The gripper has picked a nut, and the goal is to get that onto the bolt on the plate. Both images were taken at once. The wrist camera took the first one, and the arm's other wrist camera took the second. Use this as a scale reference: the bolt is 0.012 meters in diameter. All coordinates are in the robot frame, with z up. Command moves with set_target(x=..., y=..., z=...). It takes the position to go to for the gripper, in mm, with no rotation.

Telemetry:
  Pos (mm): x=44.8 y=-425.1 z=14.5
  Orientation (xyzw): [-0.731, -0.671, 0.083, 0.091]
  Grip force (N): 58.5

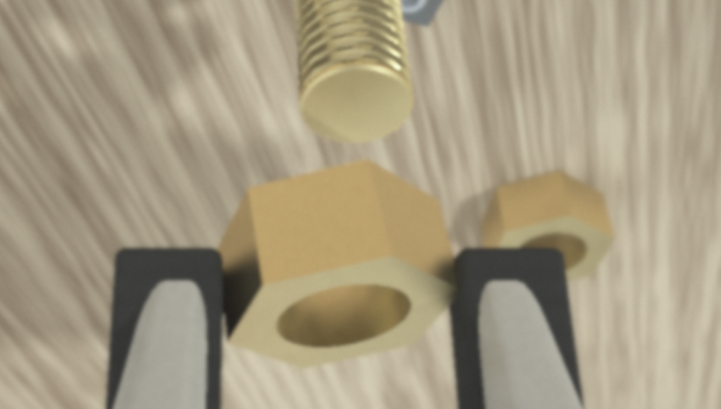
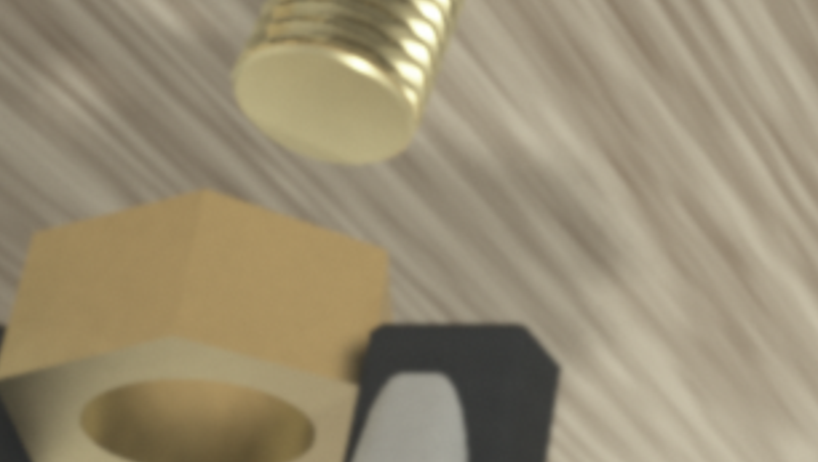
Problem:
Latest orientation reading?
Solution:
[-0.731, -0.671, 0.083, 0.091]
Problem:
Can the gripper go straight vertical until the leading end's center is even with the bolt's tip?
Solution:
set_target(x=44.8, y=-425.1, z=2.1)
